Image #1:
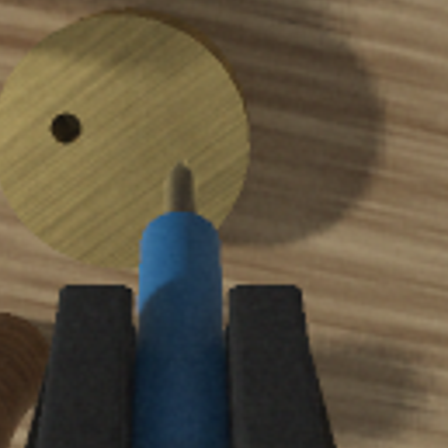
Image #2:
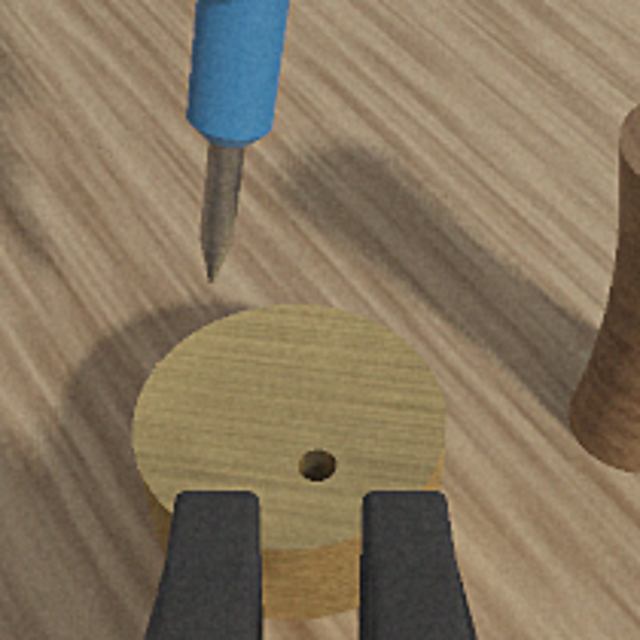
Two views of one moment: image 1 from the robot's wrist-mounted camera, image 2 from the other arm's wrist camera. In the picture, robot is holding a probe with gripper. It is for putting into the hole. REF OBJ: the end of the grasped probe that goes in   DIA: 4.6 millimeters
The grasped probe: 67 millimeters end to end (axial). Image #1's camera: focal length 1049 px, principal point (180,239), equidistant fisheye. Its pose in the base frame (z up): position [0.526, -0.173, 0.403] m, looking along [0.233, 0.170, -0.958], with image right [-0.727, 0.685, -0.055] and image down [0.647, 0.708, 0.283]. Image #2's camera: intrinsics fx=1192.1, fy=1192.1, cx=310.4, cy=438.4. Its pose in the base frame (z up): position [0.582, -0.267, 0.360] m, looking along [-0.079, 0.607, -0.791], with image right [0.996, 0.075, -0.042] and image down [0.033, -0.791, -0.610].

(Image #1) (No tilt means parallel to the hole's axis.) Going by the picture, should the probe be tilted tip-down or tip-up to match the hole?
tip-down
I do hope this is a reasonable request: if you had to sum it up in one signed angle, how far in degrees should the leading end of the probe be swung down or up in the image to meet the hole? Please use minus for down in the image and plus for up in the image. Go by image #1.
-18°
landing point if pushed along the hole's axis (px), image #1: (186,135)
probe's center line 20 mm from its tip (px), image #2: (226,144)
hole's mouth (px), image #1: (66,128)
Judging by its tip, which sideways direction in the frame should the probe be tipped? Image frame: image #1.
Right
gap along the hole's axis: 20.0 mm
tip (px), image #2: (211,282)
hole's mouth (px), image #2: (317,465)
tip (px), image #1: (180,159)
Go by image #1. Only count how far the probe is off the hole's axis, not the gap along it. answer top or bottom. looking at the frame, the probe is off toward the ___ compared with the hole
bottom
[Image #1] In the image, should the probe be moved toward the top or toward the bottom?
Top
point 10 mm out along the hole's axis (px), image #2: (314,420)
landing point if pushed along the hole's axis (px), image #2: (226,379)
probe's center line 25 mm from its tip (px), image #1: (180,252)
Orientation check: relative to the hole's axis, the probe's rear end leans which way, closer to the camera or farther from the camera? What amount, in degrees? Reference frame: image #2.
13° farther
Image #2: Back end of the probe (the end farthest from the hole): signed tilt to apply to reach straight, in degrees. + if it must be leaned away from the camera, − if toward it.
-13°
